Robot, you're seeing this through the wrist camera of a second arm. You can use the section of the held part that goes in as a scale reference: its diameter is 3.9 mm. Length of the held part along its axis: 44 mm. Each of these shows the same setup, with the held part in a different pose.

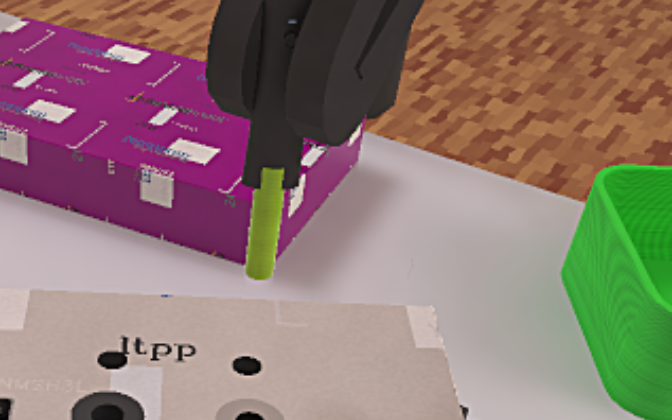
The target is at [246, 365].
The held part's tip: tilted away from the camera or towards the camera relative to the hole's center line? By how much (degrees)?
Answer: 0°
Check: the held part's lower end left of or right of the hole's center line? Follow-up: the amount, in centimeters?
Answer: 0.00 cm
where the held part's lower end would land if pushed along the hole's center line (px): [246, 365]
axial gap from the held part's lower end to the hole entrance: 1.63 cm

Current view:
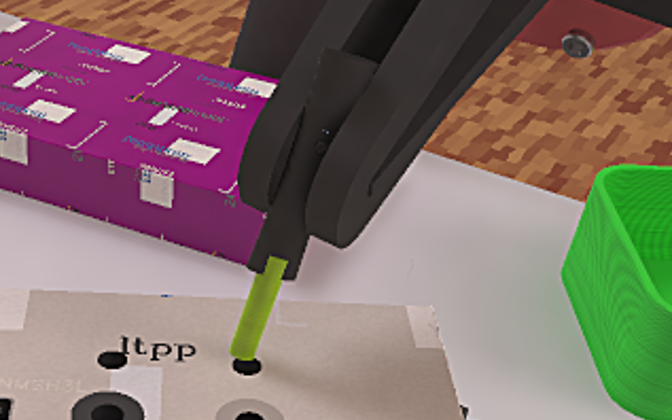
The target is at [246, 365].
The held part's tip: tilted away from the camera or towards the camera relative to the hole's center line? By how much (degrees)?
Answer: towards, 12°
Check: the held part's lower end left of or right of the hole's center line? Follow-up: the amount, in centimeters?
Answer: left, 0.11 cm
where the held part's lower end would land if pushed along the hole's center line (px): [240, 357]
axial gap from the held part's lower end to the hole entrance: 0.07 cm

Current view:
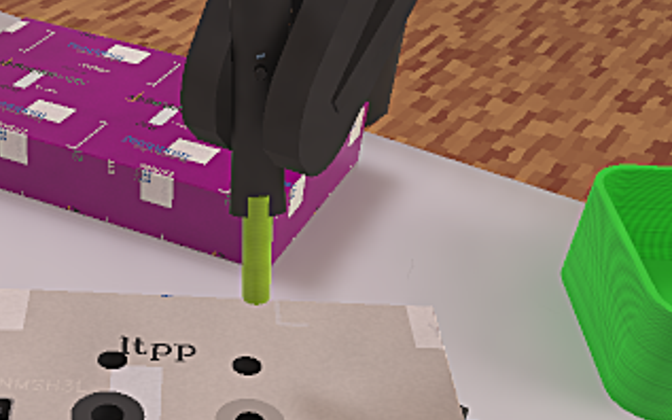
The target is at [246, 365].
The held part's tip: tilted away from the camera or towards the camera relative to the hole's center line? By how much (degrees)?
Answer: 0°
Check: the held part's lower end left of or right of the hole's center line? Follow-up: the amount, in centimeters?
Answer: right, 0.01 cm
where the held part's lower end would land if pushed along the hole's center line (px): [247, 365]
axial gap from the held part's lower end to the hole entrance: 1.21 cm

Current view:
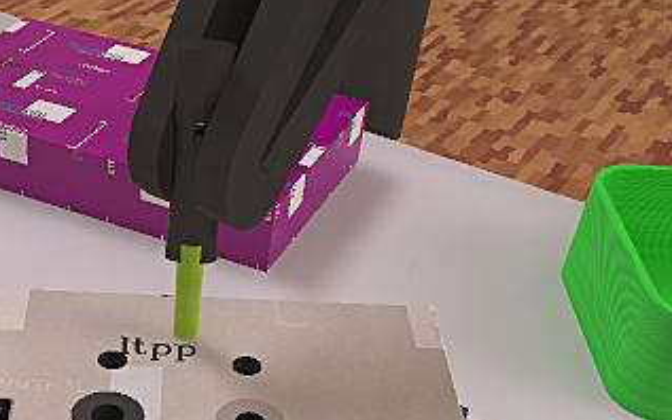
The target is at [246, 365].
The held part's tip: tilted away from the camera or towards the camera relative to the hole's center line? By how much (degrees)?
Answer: away, 1°
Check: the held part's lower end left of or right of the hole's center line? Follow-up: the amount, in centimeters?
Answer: left, 0.96 cm
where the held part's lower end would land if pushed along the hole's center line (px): [184, 340]
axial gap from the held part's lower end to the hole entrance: 0.14 cm

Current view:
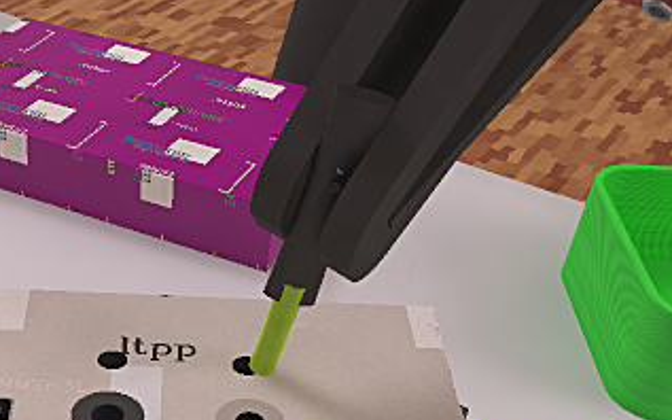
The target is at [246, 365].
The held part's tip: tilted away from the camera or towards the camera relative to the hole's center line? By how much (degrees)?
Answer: away, 2°
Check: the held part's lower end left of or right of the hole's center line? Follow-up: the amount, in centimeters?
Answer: right, 0.22 cm
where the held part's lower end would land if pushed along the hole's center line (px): [261, 370]
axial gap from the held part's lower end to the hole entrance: 0.05 cm

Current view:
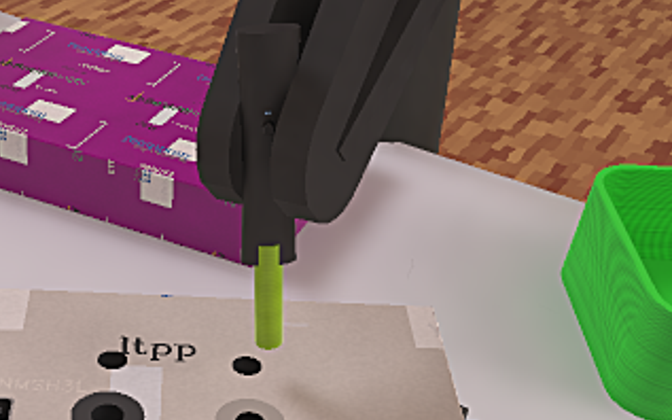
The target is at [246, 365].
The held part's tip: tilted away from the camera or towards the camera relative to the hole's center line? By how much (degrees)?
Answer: towards, 2°
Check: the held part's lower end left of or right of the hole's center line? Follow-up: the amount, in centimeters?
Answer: right, 0.27 cm
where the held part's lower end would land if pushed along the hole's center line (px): [264, 374]
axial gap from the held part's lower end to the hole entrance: 0.59 cm

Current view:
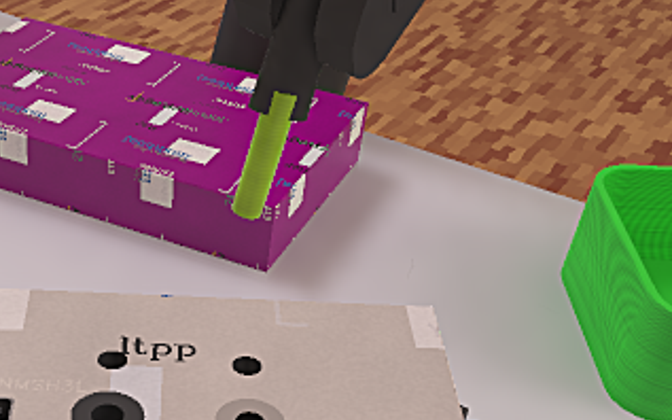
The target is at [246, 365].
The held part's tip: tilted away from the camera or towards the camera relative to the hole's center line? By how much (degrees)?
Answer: towards, 4°
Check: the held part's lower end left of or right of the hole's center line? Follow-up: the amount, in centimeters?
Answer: left, 0.26 cm
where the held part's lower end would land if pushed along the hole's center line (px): [228, 371]
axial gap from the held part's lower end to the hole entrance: 2.64 cm

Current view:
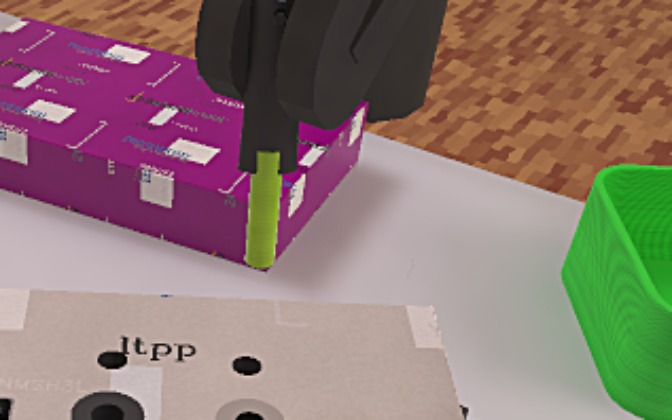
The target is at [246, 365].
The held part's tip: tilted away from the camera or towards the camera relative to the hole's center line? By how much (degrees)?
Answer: towards, 1°
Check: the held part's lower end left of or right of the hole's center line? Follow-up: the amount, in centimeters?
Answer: left, 0.01 cm
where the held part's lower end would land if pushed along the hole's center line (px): [245, 370]
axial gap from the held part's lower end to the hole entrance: 1.88 cm
